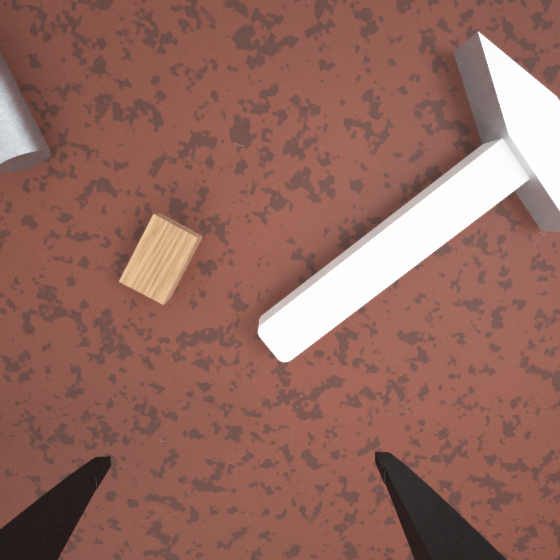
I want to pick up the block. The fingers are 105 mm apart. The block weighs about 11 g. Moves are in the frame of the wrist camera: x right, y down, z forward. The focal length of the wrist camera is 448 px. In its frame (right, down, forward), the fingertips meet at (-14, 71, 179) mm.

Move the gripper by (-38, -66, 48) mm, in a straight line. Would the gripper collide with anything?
No

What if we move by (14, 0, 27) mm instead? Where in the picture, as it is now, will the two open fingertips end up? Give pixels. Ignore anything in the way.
(162, 436) and (392, 433)

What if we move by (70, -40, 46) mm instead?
(285, 343) and (494, 341)

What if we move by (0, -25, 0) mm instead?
(110, 398) and (375, 394)

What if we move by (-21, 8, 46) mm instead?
(103, 439) and (313, 436)

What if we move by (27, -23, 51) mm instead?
(201, 374) and (406, 372)

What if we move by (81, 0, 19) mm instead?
(313, 443) and (549, 439)

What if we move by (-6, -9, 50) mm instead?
(136, 404) and (343, 401)
